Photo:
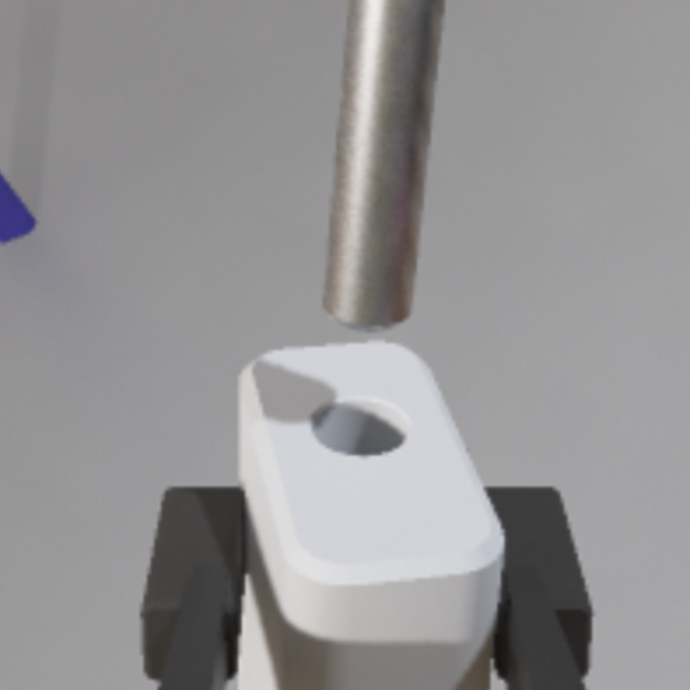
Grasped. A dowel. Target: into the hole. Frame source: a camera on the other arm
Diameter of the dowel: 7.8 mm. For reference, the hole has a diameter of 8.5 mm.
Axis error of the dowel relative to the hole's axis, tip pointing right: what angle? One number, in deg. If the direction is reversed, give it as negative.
-3

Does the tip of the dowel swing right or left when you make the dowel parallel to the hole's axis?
right

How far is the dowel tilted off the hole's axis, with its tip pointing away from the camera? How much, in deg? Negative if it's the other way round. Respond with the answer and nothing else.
-7

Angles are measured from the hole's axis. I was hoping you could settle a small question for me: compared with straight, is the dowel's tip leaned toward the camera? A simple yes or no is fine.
Yes

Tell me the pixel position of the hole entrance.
[360, 425]

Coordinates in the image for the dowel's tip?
[366, 318]

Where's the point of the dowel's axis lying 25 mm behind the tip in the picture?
[393, 37]

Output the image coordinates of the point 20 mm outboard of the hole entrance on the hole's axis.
[369, 225]

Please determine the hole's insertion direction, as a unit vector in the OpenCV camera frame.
[-0.03, 0.88, 0.47]

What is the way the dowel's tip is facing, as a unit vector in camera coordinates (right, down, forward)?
[-0.08, 0.93, 0.36]

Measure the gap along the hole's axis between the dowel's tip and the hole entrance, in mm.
10 mm

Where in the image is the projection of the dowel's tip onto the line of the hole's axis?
[364, 328]

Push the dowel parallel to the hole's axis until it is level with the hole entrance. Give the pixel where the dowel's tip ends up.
[361, 413]

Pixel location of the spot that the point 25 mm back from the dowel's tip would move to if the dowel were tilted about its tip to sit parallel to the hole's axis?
[378, 48]
